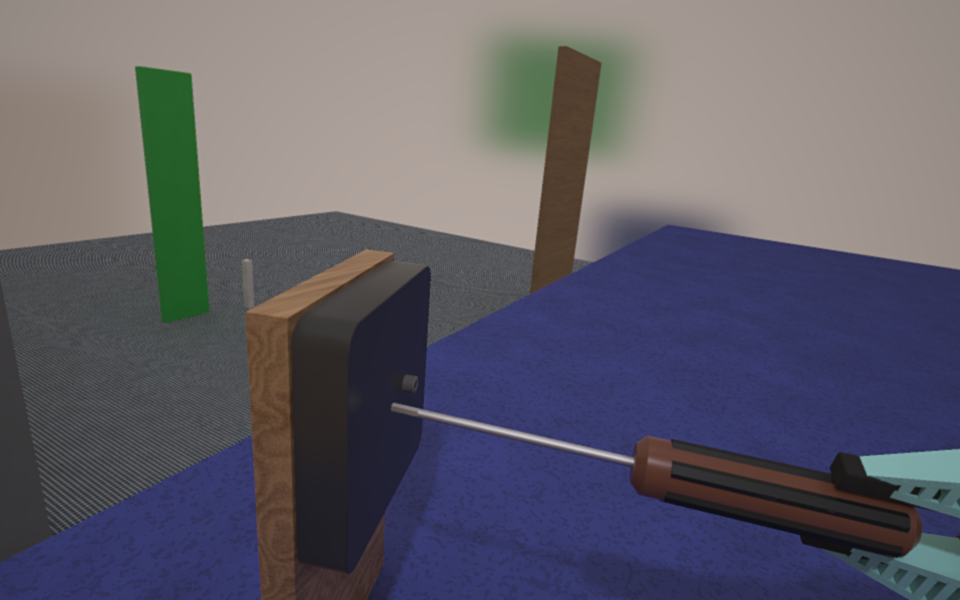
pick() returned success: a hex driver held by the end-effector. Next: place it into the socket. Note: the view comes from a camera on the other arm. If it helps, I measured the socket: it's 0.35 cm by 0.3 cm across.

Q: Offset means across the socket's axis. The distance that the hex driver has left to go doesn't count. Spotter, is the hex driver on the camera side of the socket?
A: Yes
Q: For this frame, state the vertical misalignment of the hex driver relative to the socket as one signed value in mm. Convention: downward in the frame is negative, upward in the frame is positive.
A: -9.6 mm
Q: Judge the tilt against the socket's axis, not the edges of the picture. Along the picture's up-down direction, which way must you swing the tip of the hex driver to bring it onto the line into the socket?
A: Downward
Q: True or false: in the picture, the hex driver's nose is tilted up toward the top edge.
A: True
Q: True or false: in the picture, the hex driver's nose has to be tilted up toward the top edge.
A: False
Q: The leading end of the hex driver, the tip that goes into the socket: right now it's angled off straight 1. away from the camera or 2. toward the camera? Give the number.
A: 1
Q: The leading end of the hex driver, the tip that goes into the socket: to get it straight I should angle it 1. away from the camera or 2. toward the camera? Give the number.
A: 2
